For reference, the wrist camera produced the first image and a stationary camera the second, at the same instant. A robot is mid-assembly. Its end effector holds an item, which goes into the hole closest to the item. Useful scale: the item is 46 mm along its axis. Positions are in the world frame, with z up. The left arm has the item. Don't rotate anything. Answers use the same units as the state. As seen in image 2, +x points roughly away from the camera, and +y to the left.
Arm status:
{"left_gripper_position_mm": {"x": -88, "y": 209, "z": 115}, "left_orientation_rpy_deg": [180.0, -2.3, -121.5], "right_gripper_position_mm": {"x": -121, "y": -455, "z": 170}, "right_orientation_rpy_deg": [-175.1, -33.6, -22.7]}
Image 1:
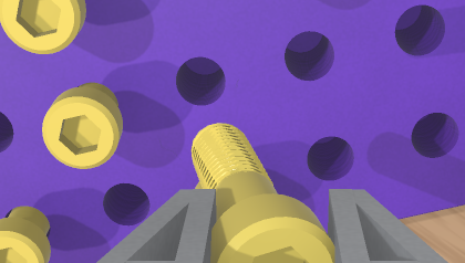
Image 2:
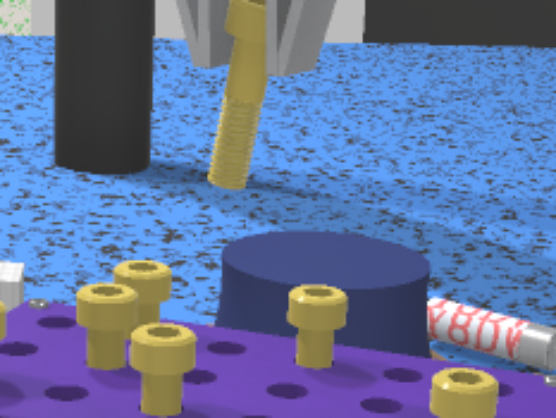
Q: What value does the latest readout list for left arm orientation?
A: [180.0, -2.3, -121.5]
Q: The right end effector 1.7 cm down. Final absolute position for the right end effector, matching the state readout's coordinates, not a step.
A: {"x": -121, "y": -455, "z": 153}
